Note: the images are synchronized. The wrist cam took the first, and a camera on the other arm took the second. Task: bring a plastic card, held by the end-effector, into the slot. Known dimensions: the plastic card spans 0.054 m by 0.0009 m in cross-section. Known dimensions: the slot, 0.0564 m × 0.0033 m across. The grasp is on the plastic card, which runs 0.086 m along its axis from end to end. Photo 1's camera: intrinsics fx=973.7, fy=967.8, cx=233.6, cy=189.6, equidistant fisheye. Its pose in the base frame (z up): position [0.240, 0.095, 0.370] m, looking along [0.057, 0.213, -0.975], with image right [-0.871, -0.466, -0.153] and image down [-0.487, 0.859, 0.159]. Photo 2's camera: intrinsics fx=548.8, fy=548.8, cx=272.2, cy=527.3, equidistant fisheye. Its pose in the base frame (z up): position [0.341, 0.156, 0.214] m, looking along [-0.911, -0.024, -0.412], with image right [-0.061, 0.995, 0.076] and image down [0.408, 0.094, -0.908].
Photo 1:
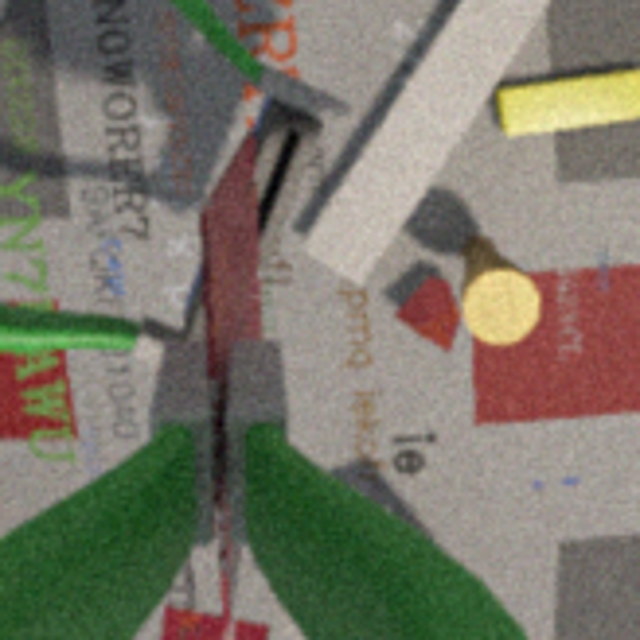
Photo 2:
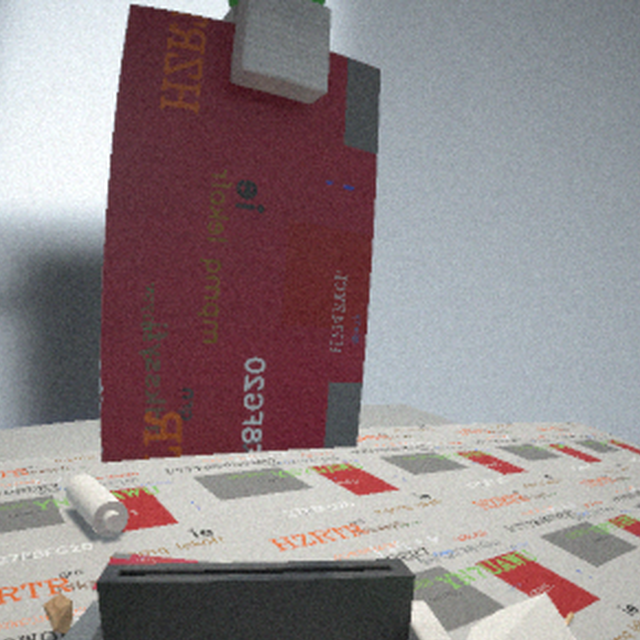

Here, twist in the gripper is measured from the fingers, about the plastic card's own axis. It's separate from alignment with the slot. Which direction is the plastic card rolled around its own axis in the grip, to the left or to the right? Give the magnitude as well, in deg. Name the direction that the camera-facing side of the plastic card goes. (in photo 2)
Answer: 1° right
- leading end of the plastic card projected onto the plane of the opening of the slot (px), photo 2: (242, 571)
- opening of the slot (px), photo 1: (249, 247)

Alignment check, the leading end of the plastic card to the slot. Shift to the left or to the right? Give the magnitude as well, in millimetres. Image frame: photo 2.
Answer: 2.8 mm right

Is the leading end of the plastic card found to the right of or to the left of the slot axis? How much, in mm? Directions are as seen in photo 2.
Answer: 2.8 mm left
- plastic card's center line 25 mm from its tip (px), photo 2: (247, 321)

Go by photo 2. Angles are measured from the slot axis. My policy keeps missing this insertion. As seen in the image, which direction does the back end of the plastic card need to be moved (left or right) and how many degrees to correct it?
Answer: Left, 3 degrees

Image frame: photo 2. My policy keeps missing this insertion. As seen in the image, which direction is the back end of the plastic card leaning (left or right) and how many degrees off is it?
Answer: Right, 3 degrees

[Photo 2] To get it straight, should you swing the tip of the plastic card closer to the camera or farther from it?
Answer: closer
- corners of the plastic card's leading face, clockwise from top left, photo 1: (249, 133), (254, 133), (264, 380), (260, 380)
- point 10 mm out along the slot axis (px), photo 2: (256, 523)
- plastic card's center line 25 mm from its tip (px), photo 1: (249, 295)

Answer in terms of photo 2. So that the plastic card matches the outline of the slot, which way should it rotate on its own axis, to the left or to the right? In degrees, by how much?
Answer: 24° left
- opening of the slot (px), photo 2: (256, 570)
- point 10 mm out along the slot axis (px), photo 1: (251, 257)
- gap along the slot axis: 24.2 mm
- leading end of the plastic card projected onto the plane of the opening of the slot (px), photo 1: (253, 236)
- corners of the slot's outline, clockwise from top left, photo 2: (121, 569), (388, 564), (392, 569), (118, 575)
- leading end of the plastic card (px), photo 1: (257, 260)
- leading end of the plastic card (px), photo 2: (241, 452)
